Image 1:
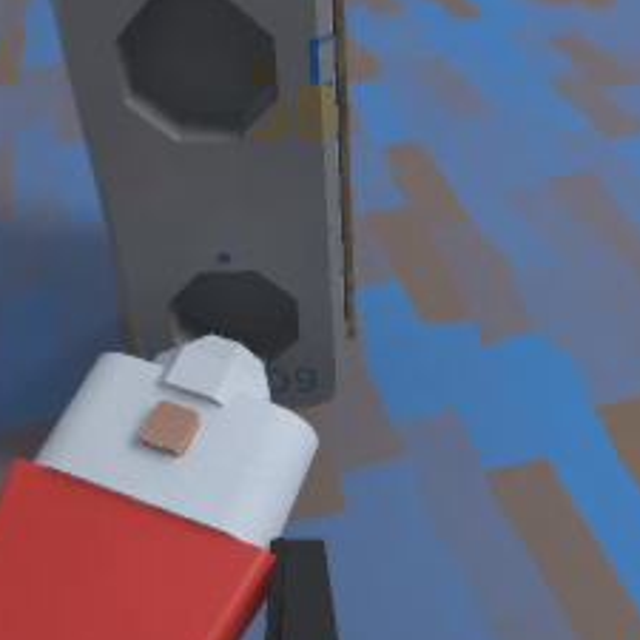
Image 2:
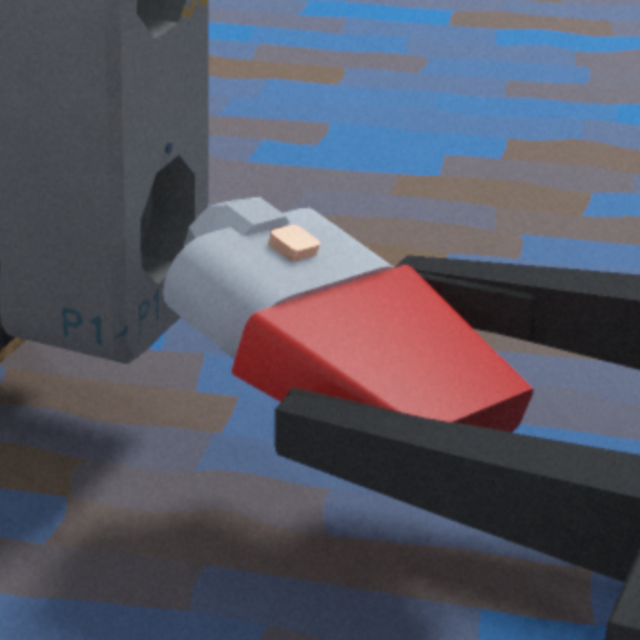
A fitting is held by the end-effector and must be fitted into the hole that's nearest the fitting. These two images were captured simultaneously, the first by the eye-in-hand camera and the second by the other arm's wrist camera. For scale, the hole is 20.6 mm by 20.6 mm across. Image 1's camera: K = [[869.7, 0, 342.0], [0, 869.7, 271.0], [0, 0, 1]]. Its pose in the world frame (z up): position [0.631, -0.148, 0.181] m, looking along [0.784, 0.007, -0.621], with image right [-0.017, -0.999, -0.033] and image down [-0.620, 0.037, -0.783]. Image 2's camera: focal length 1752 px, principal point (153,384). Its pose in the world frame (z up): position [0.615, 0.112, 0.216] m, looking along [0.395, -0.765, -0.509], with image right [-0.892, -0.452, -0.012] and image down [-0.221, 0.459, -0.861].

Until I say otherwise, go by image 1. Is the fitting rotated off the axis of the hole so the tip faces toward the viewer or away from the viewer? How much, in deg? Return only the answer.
17° toward
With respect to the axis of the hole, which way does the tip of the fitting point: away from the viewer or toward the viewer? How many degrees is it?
17° toward
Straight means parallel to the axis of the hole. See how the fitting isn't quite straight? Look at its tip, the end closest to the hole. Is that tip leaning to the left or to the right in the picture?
Right
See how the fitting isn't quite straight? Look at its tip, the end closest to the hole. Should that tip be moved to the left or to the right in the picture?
Left
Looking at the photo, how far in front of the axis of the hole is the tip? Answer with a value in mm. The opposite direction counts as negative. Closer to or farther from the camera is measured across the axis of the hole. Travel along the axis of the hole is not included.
-0.7
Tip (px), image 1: (229,359)
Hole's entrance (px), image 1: (234,321)
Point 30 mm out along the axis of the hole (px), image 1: (216,470)
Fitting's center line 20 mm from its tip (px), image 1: (169,472)
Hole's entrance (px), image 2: (168,219)
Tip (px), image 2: (210,232)
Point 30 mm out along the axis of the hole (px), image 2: (332,253)
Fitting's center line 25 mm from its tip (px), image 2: (313,310)
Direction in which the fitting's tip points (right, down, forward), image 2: [-0.65, -0.55, 0.53]
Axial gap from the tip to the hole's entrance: 8.0 mm
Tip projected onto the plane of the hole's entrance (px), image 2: (167,223)
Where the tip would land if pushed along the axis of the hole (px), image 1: (233,324)
